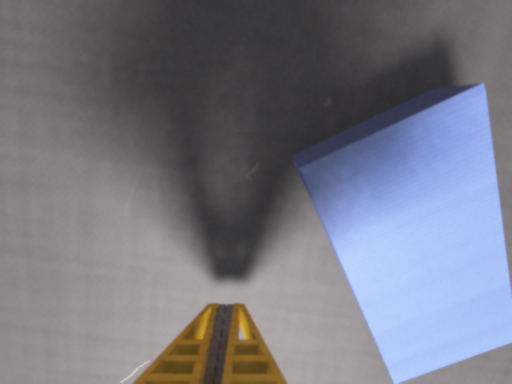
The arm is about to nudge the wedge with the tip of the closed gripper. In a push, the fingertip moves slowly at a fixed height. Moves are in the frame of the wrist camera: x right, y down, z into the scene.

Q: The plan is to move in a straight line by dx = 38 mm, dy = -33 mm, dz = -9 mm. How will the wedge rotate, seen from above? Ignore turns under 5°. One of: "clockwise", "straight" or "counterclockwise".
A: clockwise

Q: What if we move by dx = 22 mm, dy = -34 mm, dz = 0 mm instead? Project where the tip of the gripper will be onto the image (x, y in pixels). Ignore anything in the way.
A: [293, 204]

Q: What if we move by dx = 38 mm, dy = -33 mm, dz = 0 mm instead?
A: [346, 210]

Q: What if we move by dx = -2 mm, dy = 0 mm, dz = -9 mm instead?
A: [215, 324]

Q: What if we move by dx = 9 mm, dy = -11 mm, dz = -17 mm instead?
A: [253, 296]
